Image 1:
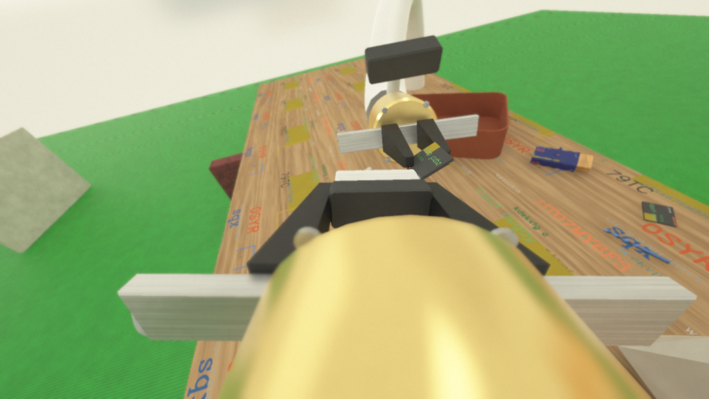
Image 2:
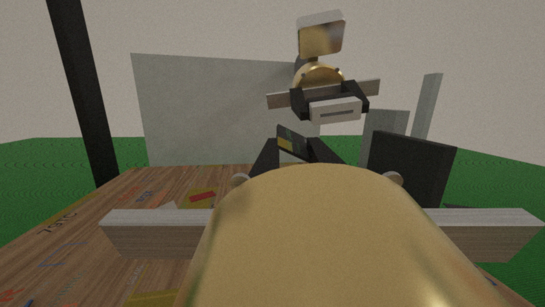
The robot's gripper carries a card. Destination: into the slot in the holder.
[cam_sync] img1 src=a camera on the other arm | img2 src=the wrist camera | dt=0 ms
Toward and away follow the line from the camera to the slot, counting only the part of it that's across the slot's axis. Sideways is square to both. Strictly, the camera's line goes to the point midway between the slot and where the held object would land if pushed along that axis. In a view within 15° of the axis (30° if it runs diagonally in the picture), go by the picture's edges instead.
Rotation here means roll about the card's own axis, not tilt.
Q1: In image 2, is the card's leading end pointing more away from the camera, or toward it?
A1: Away
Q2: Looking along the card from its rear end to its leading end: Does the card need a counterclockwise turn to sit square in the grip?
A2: Yes
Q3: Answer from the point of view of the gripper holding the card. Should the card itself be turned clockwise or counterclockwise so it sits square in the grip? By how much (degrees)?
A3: Counterclockwise, 29°
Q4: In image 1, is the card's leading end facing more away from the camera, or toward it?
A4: Toward
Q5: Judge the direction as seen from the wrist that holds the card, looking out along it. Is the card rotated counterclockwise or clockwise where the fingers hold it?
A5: Clockwise
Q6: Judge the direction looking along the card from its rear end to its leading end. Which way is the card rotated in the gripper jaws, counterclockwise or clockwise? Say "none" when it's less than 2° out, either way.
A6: Clockwise
